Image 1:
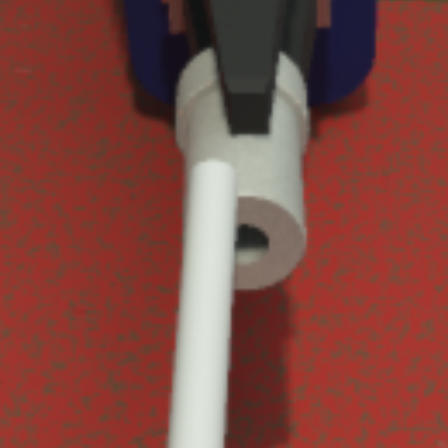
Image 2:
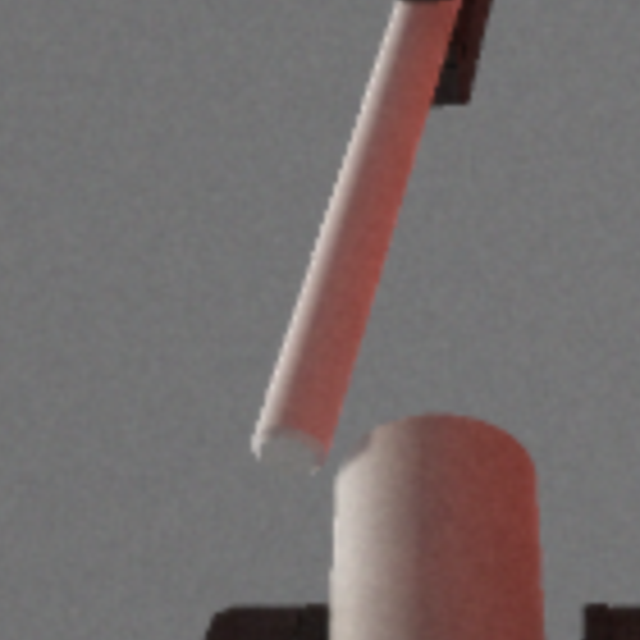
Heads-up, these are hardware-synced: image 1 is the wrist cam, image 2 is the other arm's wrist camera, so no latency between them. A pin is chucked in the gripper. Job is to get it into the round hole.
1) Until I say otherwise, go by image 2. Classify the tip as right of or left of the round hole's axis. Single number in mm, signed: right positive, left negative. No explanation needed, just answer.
-12
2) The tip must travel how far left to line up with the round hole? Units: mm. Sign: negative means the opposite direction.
-12
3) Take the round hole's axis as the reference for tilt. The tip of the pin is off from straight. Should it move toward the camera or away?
toward
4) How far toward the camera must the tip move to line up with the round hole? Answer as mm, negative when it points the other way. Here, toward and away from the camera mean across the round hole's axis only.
-2
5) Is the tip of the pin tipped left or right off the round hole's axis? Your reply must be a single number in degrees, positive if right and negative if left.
-11
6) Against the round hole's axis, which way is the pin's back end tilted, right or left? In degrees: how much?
right, 11°
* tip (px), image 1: (214, 174)
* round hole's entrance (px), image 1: (244, 244)
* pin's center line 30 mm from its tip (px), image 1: (200, 370)
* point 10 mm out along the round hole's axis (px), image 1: (245, 293)
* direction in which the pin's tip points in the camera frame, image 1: [-0.01, -0.77, 0.63]
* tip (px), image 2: (287, 456)
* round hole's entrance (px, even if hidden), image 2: (437, 479)
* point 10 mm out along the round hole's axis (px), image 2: (436, 391)
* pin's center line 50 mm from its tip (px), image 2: (411, 58)
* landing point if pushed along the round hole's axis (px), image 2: (287, 462)
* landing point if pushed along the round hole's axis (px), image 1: (214, 171)
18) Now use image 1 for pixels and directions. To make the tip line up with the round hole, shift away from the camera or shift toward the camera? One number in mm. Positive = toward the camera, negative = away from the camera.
-11
